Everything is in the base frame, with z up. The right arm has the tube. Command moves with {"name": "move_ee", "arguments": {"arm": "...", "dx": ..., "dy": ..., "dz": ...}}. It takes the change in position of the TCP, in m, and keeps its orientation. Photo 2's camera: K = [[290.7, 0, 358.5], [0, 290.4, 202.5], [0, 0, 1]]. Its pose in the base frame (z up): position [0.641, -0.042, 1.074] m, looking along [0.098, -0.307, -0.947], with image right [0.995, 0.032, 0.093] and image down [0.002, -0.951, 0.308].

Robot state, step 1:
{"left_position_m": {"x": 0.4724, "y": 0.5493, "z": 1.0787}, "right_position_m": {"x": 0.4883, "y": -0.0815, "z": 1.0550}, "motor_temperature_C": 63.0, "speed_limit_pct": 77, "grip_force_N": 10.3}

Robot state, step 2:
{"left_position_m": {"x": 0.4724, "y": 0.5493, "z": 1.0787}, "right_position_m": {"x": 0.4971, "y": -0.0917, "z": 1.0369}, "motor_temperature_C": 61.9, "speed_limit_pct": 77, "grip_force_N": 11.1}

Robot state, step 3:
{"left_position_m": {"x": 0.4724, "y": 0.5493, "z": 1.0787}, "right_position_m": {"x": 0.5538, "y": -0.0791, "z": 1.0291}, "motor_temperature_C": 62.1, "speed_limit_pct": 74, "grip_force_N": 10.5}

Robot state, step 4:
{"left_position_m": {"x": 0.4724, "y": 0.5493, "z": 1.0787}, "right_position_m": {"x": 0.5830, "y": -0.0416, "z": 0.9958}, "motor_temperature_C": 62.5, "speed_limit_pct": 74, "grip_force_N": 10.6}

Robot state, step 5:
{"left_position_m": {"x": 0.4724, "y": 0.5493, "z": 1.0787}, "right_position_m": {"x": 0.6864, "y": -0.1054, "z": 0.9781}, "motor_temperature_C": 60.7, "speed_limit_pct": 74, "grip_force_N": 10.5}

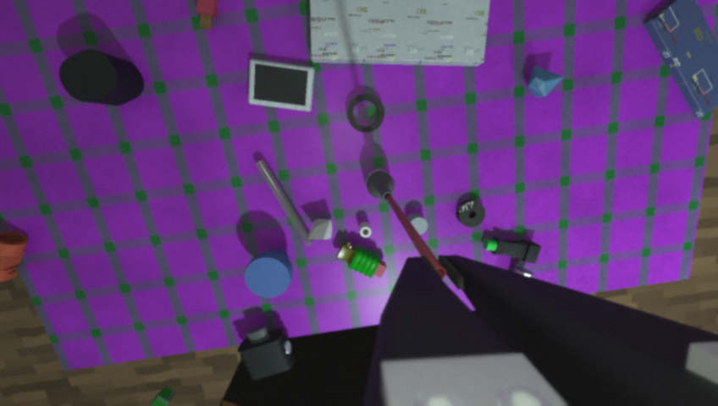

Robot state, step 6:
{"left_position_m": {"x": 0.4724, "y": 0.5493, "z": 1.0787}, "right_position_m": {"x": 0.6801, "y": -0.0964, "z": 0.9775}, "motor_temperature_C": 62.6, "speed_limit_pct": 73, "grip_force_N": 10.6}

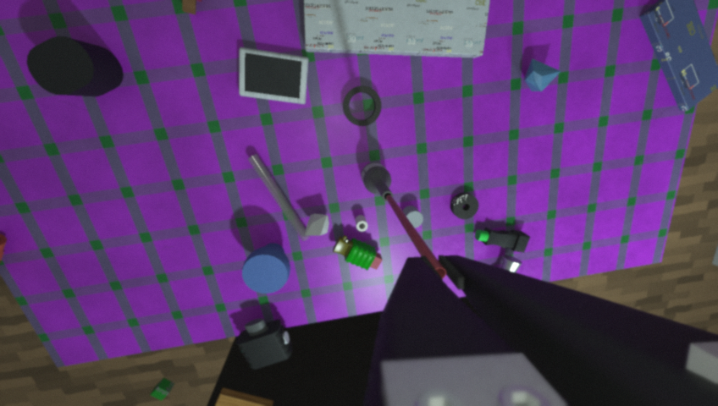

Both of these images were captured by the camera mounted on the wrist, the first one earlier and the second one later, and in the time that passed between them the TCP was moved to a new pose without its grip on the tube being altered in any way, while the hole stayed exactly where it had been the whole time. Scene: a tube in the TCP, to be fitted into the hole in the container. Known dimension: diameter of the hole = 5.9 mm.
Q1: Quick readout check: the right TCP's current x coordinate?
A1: 0.6801 m
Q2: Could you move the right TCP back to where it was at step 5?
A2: {"name": "move_ee", "arguments": {"arm": "right", "dx": 0.0063, "dy": -0.0090, "dz": 0.0006}}
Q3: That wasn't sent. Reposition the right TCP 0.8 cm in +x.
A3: {"name": "move_ee", "arguments": {"arm": "right", "dx": 0.0080, "dy": 0.0000, "dz": 0.0000}}
